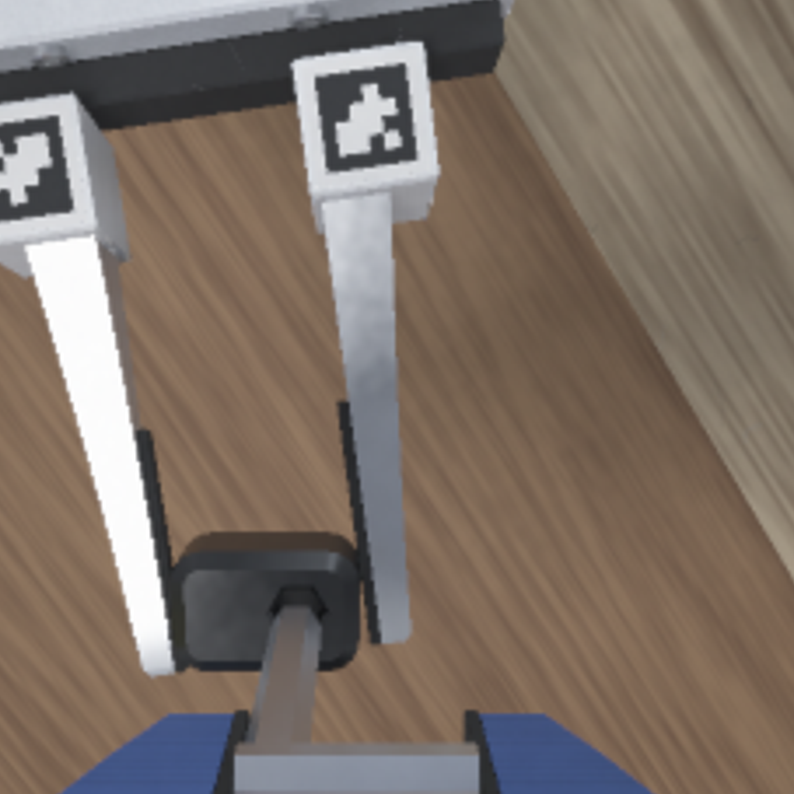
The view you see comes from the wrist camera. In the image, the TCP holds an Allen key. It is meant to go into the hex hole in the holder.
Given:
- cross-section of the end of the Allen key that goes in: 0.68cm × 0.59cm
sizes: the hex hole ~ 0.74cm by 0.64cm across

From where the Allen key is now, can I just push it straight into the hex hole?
Yes. It's lined up and straight, so slide it straight in.
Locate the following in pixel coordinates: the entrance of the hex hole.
(298, 613)
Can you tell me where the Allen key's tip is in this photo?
(296, 626)
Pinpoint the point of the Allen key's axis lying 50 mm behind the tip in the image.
(275, 754)
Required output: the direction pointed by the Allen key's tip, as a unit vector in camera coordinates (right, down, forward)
[0.00, -0.34, 0.94]
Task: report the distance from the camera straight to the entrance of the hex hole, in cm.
19.4 cm
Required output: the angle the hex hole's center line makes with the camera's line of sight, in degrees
15 deg
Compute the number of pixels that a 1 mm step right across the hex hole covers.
7.1
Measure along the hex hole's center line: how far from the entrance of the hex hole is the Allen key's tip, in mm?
Unclear when looking along the axis: roughly 0 to 12 mm. A side view would help.
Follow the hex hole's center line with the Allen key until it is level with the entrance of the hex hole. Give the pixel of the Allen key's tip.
(298, 613)
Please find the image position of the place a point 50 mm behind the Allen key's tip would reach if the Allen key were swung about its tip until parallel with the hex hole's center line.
(275, 754)
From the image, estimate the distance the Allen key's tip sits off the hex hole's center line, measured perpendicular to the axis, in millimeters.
0.0 mm
